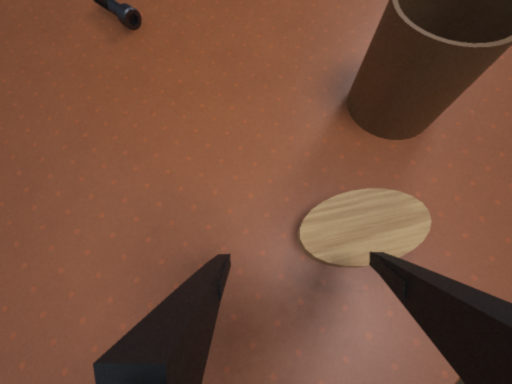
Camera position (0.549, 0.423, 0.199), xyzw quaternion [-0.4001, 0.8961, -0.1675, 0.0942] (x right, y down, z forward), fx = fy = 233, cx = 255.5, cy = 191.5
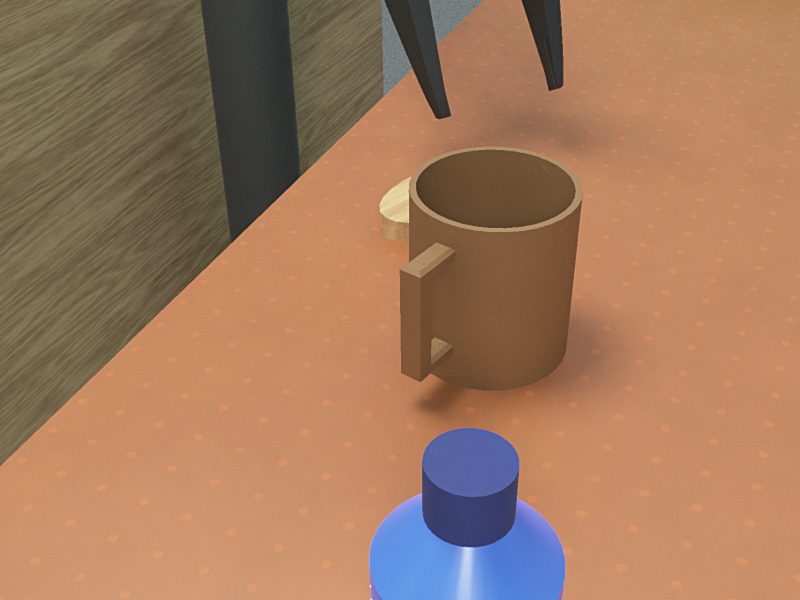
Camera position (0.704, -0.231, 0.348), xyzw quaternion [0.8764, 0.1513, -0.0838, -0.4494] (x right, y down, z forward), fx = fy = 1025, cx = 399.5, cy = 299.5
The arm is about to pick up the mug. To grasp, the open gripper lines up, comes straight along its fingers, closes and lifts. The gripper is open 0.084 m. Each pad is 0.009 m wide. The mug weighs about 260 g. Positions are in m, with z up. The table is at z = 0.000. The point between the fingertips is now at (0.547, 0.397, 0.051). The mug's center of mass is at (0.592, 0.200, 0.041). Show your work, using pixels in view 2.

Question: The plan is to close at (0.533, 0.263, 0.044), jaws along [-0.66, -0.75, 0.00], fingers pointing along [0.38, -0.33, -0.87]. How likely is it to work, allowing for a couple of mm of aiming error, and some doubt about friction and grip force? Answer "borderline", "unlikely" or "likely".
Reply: Open fingertips: (355, 222) and (479, 186)
Their height above the table: 0.044 m
Way in: clear.
Between the pads: nothing. They close 0.042 m to the side of it.
Answer: unlikely
